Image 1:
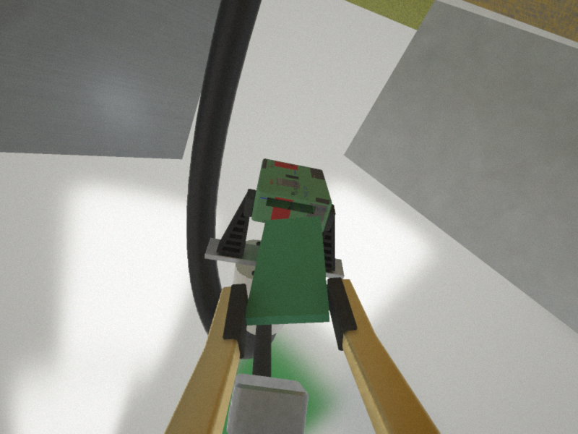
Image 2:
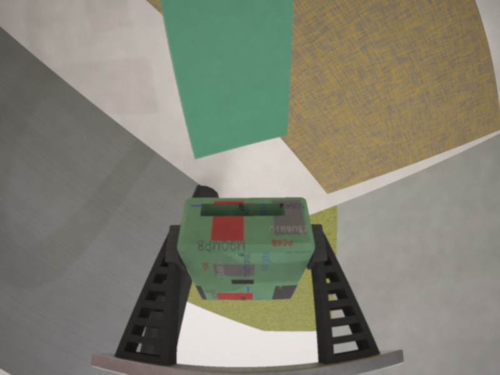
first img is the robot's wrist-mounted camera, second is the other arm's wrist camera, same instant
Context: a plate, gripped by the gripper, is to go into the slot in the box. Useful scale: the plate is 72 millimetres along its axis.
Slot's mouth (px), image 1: (291, 205)
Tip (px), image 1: (293, 221)
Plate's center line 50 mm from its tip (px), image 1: (289, 280)
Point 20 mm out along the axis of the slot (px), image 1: (291, 220)
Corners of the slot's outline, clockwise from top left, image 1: (267, 197), (316, 206), (313, 214), (265, 205)
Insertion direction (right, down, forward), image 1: [-0.01, -0.50, 0.87]
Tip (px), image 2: (240, 142)
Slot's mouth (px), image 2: (242, 209)
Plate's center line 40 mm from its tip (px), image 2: (230, 25)
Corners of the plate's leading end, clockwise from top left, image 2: (192, 150), (281, 128), (287, 135), (195, 159)
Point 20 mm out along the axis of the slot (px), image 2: (241, 174)
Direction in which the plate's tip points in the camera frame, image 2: [0.04, 0.65, 0.76]
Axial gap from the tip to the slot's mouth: 30.1 mm
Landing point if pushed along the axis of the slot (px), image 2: (241, 199)
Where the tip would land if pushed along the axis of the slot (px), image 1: (292, 198)
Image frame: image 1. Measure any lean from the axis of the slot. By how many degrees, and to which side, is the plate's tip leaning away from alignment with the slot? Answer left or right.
3.3 degrees, right
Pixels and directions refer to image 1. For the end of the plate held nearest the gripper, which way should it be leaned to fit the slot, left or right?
right
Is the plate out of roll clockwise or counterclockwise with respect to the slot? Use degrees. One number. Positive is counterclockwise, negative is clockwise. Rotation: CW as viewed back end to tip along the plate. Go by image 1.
18.7
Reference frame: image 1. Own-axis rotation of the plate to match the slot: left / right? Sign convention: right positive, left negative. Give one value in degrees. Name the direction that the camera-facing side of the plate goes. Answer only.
18.7
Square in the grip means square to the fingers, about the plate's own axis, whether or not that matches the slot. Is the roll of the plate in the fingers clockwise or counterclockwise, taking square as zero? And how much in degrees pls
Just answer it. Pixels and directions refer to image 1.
Counterclockwise, 4.8°
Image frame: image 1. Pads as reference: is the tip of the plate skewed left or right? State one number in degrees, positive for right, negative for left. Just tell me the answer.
6.0
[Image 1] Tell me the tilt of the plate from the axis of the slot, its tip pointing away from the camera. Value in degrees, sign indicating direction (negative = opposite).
-1.2
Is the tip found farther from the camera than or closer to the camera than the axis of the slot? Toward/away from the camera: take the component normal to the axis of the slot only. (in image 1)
Closer
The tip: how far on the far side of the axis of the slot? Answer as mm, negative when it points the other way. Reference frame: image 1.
-5.4
